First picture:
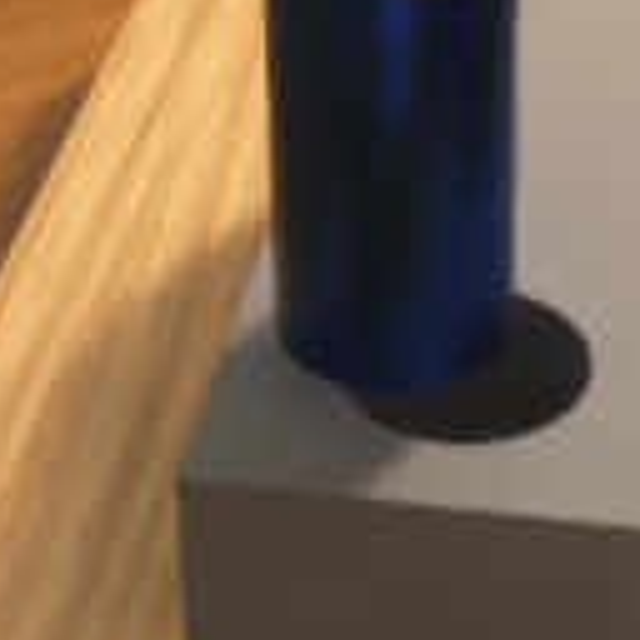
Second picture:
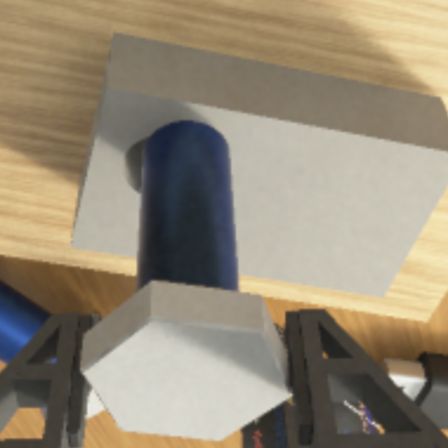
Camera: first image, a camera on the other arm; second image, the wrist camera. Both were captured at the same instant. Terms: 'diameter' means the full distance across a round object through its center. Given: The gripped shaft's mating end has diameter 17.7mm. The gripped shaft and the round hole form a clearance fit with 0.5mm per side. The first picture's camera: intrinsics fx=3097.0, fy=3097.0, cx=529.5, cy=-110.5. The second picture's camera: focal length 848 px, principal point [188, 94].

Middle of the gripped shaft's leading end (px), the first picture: [394, 316]
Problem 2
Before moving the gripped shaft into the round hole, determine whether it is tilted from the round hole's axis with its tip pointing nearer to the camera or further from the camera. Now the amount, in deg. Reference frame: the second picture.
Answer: 0 degrees
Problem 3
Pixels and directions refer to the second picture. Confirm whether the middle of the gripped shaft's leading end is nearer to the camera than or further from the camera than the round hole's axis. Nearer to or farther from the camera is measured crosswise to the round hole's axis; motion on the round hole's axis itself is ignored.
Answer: Nearer
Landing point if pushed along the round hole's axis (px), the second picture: [186, 150]
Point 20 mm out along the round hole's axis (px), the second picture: [165, 239]
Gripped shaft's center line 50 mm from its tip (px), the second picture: [188, 365]
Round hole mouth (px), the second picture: [167, 168]
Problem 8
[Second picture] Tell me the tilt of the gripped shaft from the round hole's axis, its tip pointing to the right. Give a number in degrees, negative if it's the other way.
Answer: 0
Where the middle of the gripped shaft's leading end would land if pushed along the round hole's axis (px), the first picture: [394, 332]
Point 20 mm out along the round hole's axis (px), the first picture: [465, 132]
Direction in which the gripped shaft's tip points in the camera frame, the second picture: [-0.01, -0.60, 0.80]
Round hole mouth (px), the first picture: [464, 362]
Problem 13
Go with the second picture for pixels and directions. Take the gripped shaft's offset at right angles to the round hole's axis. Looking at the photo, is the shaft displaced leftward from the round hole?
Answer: No
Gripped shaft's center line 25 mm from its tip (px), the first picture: [391, 26]
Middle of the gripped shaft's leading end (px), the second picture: [186, 154]
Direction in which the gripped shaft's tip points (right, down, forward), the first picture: [-0.01, 0.87, 0.49]
